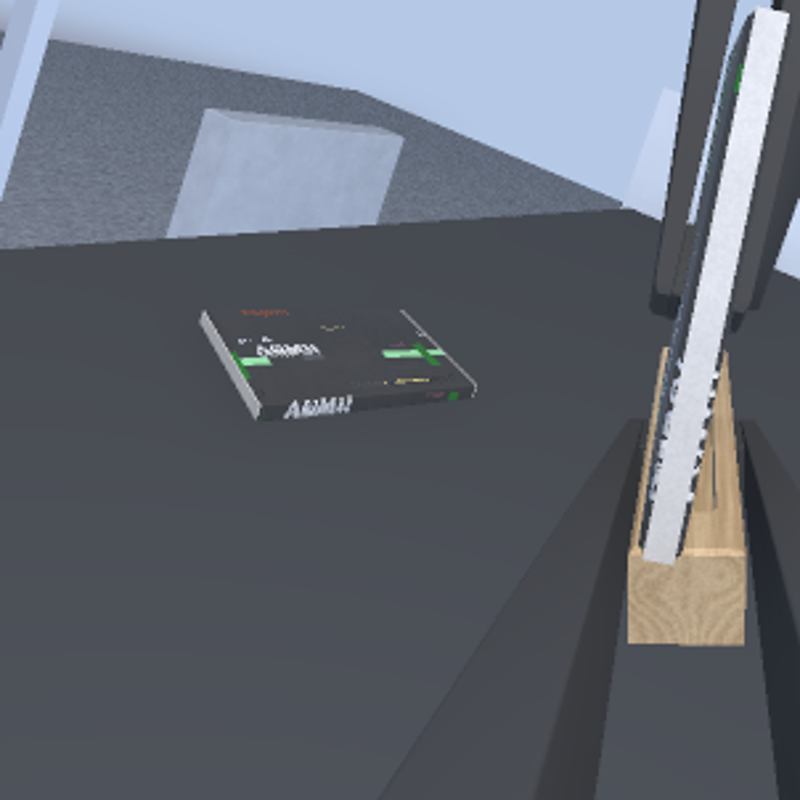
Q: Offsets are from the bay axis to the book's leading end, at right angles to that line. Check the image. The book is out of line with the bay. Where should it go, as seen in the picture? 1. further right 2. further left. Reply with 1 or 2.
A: 1
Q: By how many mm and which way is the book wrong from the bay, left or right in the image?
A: 5.5 mm left
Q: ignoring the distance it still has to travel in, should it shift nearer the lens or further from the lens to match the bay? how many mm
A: further from the lens, 20.8 mm
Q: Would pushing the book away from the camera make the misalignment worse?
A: No
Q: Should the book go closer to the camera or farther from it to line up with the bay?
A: Farther
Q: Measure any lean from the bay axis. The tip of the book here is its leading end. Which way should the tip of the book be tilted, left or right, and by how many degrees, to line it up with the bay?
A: Right, 10.8 degrees
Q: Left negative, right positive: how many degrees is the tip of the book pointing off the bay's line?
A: -10.8°
